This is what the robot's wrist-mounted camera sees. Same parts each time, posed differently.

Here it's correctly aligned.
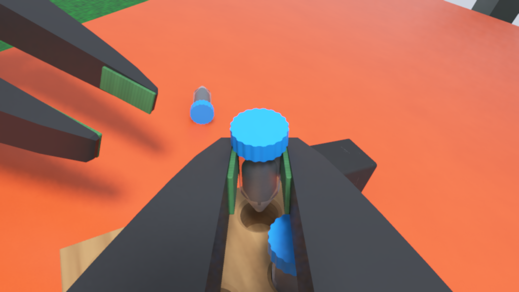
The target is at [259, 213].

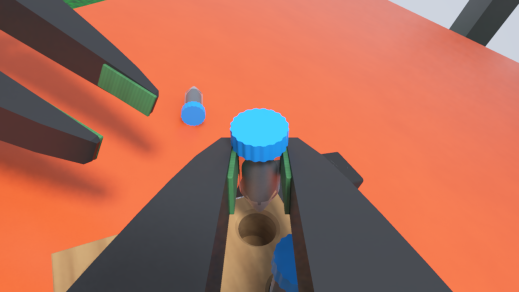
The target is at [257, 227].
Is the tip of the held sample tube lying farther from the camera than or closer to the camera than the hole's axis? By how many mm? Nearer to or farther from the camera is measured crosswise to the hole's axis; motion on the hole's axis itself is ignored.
Farther, 4 mm
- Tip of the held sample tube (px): [259, 208]

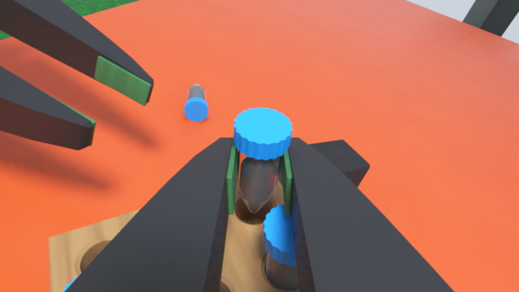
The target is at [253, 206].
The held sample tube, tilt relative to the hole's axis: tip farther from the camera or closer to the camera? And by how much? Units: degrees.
Closer, 1°
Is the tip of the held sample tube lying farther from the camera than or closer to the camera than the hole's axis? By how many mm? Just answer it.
Closer, 2 mm
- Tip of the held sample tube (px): [253, 209]

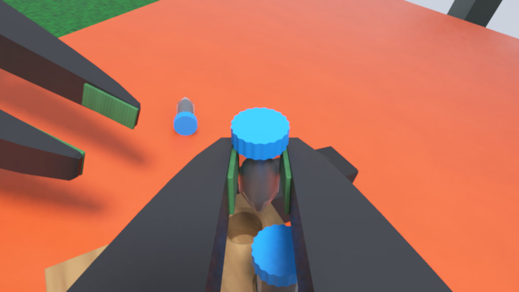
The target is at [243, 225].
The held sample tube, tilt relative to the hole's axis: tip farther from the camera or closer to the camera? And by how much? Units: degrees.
Closer, 1°
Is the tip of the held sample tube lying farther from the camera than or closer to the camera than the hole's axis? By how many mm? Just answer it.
0 mm
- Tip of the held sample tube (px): [258, 209]

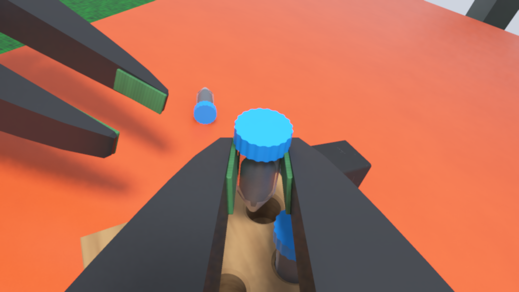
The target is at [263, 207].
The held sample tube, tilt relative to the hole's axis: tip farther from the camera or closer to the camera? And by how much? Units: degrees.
0°
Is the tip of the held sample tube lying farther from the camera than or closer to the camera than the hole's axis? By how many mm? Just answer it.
Closer, 10 mm
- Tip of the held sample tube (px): [252, 207]

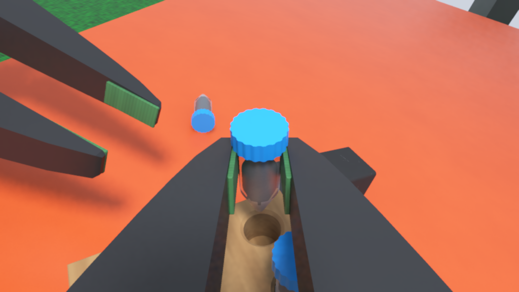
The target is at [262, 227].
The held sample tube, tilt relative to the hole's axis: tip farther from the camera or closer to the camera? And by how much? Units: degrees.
0°
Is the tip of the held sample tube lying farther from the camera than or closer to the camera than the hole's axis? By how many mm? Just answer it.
Farther, 2 mm
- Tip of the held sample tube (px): [259, 208]

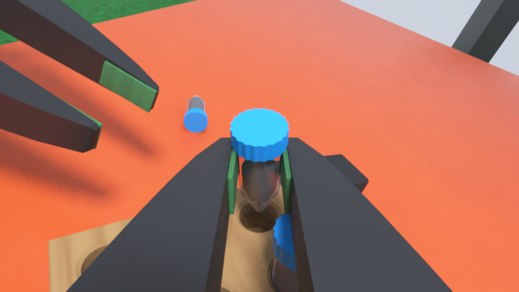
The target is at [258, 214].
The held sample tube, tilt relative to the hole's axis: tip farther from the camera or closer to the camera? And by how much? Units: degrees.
Farther, 4°
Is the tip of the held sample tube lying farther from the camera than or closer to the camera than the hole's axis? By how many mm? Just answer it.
Farther, 2 mm
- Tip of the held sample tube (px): [259, 208]

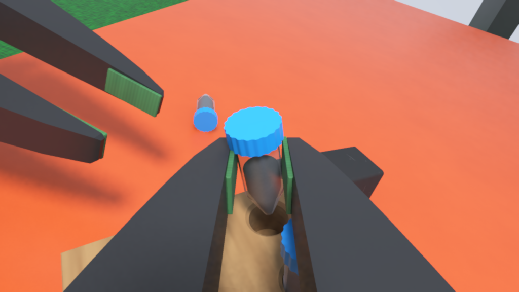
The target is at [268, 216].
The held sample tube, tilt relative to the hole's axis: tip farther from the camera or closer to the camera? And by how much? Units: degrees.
Closer, 2°
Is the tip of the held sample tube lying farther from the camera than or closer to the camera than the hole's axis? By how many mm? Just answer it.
Farther, 2 mm
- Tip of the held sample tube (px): [268, 211]
